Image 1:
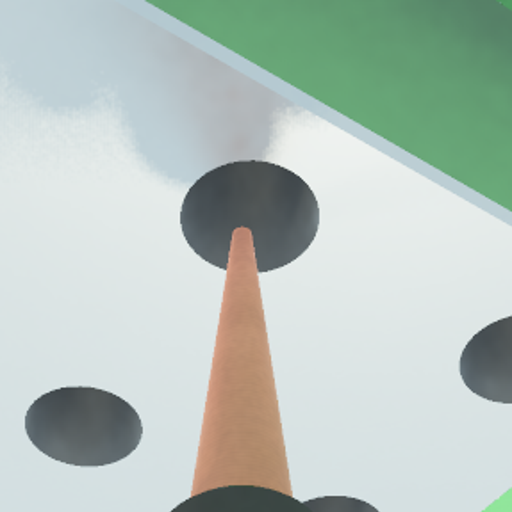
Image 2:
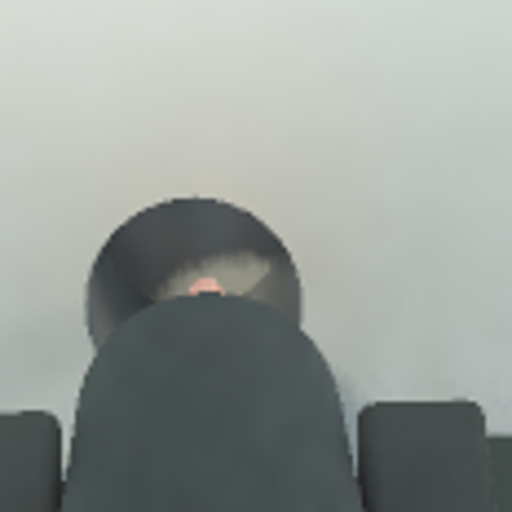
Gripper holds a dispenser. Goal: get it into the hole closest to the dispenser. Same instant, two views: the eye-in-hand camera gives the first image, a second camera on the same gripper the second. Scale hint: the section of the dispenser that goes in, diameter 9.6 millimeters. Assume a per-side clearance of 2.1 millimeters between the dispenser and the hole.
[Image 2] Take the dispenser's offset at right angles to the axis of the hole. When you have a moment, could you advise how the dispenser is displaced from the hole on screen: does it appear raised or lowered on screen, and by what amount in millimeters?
Raised, 1.0 mm

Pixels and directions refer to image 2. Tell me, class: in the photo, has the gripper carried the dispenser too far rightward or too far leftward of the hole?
It has carried it too far rightward.

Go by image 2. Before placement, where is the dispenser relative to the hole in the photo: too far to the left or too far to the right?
It's too far to the right.

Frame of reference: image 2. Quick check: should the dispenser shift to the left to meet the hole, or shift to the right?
It should shift to the left.
